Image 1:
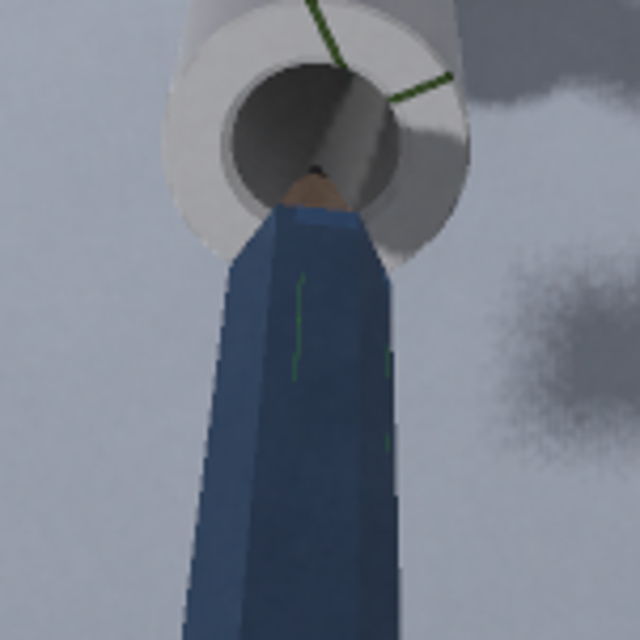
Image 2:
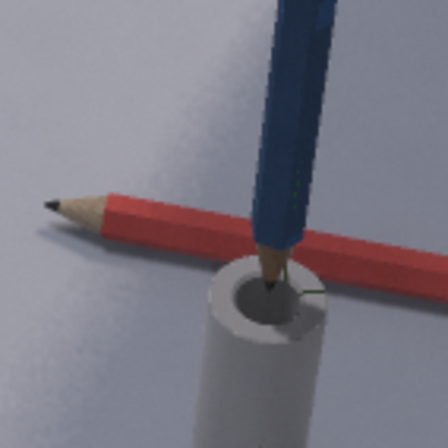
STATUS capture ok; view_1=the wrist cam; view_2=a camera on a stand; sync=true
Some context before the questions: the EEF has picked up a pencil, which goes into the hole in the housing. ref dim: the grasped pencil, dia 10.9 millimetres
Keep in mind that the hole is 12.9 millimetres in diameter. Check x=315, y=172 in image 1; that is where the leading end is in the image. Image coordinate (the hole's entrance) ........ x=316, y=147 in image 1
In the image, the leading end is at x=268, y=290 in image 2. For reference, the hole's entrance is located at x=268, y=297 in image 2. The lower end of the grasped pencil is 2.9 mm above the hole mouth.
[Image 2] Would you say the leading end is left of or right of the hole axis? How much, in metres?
left, 0.0001 m

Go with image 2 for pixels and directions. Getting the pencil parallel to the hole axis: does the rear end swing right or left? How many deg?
0°

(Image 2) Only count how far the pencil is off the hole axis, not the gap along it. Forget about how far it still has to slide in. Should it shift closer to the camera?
No

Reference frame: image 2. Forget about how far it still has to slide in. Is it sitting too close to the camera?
Yes
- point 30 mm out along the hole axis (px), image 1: x=306, y=340
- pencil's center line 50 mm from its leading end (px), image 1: x=296, y=564
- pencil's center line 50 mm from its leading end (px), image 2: x=293, y=103
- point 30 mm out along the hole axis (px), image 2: x=283, y=189
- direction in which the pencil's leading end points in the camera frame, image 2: [-0.05, 0.74, 0.67]
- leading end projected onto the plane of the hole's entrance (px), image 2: x=267, y=300
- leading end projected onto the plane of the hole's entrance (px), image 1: x=315, y=156
